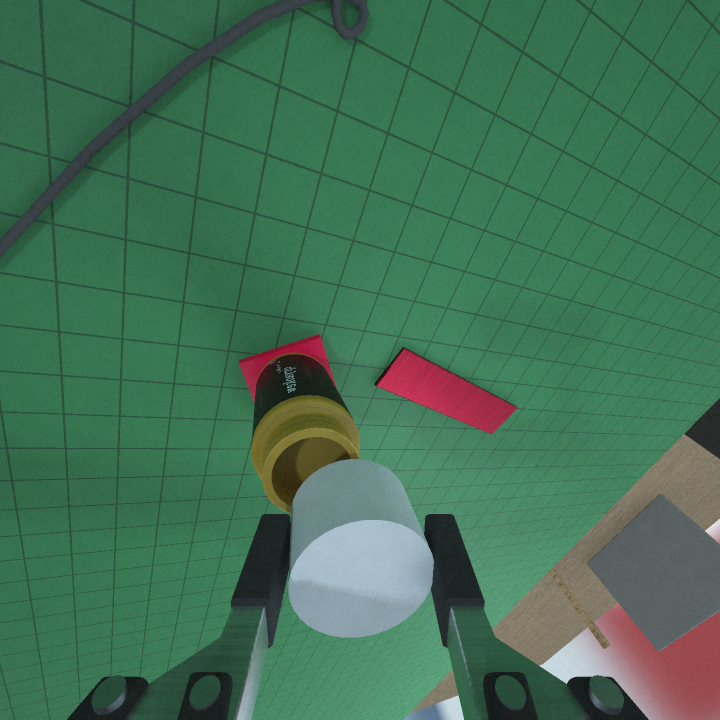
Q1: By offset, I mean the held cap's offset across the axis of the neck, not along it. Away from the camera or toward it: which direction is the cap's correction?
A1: Toward the camera.

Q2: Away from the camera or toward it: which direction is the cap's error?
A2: Away from the camera.

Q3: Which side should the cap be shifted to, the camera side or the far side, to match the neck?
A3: The camera side, 12 mm.

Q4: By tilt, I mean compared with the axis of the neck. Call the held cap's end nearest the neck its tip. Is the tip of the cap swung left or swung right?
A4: It's swung right.

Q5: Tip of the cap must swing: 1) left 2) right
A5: 1

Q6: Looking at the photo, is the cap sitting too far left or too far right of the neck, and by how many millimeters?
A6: Too far right, 8 mm
